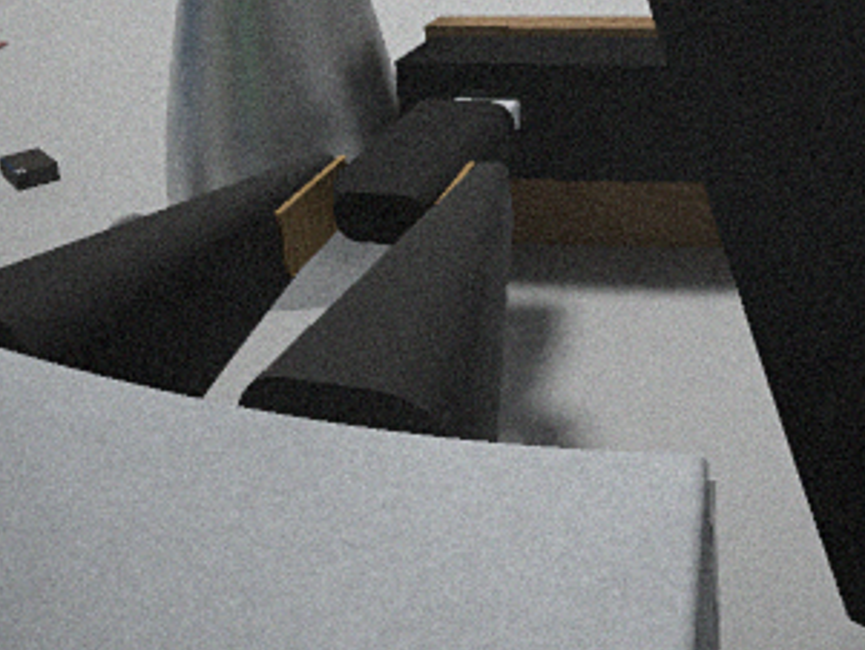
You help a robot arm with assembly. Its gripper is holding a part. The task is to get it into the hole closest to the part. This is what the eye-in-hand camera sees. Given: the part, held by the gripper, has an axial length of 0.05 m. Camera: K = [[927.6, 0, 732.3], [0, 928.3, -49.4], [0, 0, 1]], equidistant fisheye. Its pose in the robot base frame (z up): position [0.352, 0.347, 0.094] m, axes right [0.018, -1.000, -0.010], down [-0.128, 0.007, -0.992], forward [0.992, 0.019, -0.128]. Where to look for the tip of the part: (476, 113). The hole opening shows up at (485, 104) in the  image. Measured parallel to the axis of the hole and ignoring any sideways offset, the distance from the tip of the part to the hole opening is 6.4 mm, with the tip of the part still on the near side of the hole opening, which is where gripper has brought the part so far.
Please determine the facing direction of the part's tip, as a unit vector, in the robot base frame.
[1.00, 0.00, 0.01]
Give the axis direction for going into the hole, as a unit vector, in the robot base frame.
[1.00, 0.00, 0.00]
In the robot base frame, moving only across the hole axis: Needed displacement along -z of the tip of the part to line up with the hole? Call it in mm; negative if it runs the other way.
0.0
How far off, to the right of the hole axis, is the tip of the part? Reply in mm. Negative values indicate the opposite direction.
0.0
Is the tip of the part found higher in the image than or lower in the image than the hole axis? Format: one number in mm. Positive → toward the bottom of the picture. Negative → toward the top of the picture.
0.0
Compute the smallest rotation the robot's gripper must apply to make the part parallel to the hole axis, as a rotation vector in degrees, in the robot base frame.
[0, 0, 0]
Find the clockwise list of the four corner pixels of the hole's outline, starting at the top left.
(443, 88), (526, 90), (528, 119), (445, 117)
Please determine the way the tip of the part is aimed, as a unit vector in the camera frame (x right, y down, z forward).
[0.02, -0.13, 0.99]
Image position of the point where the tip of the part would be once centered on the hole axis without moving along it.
(476, 113)
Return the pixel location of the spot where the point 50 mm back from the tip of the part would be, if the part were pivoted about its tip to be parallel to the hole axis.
(380, 215)
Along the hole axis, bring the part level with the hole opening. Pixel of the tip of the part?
(485, 104)
